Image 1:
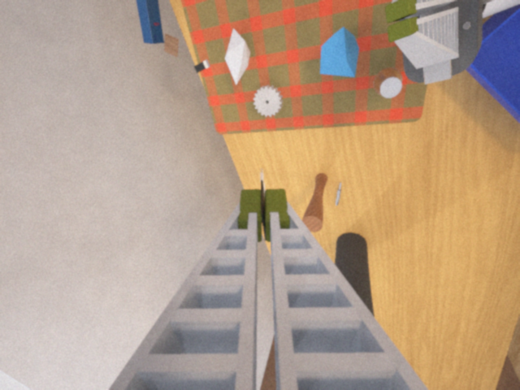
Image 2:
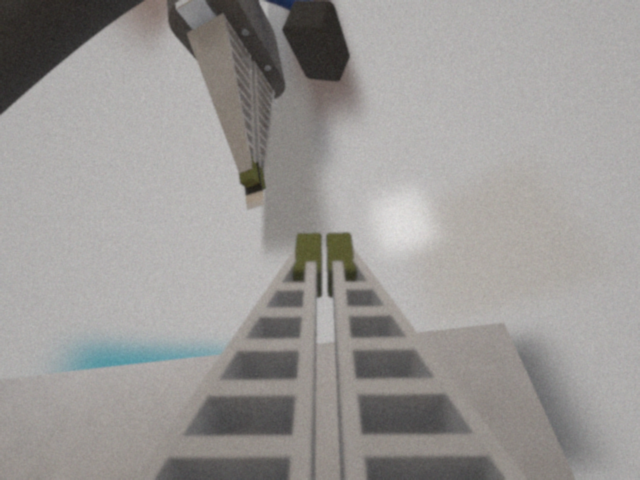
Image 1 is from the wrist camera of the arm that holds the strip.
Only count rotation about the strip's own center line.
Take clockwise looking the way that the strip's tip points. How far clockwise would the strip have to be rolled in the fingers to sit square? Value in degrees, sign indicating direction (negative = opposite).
6

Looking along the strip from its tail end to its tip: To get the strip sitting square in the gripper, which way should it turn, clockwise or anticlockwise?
clockwise

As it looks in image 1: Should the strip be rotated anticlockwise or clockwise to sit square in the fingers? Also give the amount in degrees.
clockwise, 6°
